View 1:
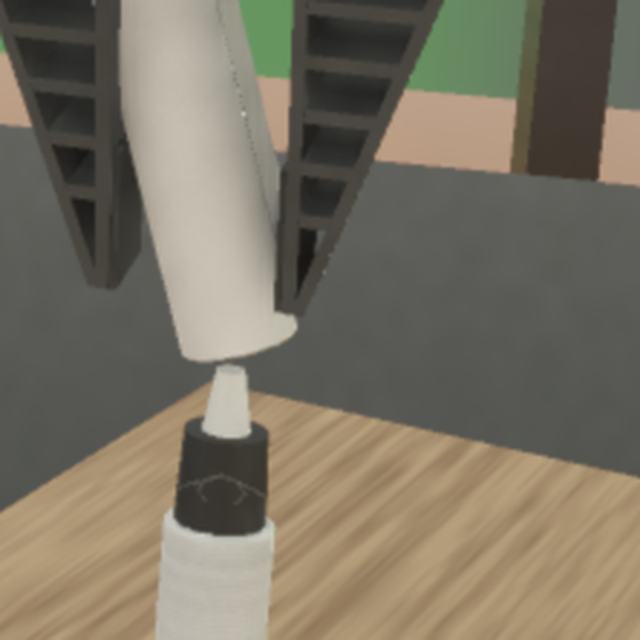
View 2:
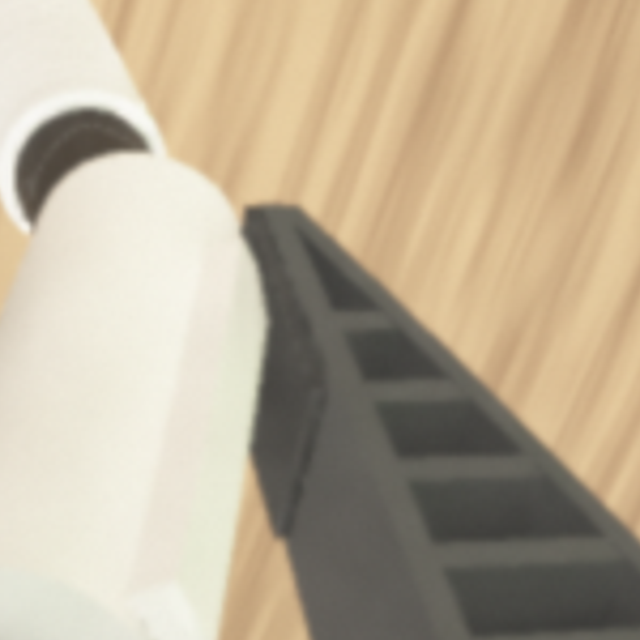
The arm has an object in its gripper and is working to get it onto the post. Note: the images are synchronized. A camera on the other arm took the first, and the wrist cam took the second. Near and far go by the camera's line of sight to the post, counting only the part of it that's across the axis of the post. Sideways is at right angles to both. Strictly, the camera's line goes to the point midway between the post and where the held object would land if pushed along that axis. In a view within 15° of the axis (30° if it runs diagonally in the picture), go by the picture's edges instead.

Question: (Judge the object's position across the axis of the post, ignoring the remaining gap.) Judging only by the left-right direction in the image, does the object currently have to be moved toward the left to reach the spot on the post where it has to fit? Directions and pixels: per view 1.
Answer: Yes
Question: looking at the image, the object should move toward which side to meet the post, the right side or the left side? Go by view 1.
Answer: the left side
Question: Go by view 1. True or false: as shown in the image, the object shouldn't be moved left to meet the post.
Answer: False
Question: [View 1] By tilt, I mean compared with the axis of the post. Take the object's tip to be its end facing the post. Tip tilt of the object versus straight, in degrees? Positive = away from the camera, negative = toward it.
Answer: -3°
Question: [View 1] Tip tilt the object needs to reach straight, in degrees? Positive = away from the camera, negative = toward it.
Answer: +3°
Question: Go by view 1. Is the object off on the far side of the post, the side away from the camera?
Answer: Yes
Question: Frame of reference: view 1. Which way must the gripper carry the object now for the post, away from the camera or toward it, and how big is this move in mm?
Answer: Toward the camera, 3.8 mm.
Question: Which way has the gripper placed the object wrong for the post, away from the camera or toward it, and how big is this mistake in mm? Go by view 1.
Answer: Away from the camera, 3.8 mm.
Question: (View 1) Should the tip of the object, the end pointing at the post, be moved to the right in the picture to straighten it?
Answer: No
